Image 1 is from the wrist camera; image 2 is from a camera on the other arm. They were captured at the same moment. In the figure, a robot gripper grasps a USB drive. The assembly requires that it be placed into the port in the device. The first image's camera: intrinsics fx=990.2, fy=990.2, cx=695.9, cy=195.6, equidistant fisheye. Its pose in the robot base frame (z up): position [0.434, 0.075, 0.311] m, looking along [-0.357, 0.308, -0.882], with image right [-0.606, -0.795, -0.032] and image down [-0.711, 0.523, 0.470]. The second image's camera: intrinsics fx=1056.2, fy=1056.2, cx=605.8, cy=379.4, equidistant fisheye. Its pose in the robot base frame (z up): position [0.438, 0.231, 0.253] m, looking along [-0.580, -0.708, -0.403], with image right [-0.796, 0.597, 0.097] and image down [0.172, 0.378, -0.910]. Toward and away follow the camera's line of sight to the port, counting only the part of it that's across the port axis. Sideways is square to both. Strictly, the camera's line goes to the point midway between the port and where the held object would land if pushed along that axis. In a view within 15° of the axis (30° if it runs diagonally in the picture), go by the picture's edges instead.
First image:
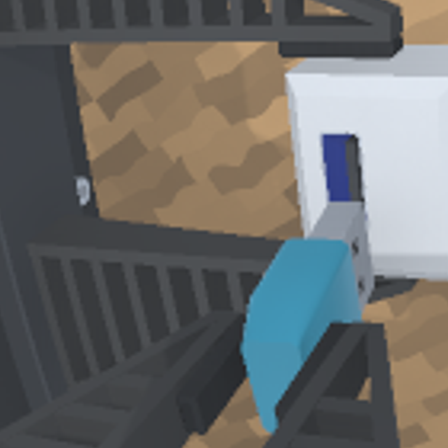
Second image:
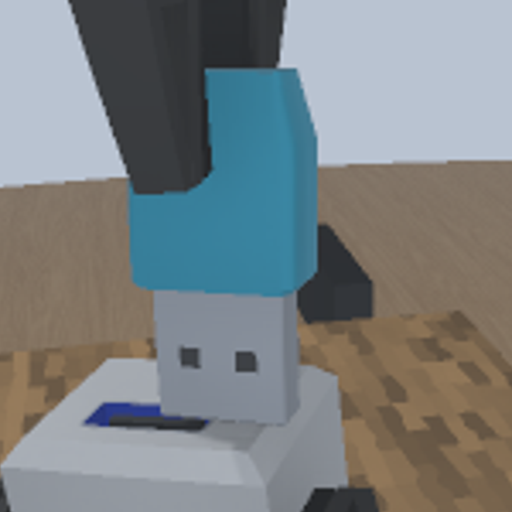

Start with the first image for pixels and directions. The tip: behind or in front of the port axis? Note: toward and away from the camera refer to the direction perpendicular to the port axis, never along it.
Behind
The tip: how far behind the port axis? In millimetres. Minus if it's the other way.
+5.7
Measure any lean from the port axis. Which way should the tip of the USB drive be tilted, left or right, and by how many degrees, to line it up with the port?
Right, 6 degrees
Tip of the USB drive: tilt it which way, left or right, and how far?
6° to the right
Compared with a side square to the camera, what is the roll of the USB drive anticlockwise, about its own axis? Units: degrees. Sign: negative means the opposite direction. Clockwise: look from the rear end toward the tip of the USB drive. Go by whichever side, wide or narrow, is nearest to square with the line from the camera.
+32
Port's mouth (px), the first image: (344, 181)
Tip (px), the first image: (352, 243)
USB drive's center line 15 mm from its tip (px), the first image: (319, 308)
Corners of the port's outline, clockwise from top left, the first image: (321, 133), (358, 134), (367, 229), (331, 226)
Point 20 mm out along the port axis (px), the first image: (278, 256)
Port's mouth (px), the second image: (150, 416)
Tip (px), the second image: (230, 412)
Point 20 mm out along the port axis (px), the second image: (118, 203)
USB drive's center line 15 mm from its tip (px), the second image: (223, 247)
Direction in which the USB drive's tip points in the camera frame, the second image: [-0.07, 0.94, 0.33]
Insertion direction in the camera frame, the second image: [-0.02, 0.91, 0.41]
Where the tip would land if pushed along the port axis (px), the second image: (231, 418)
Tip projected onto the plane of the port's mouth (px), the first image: (354, 241)
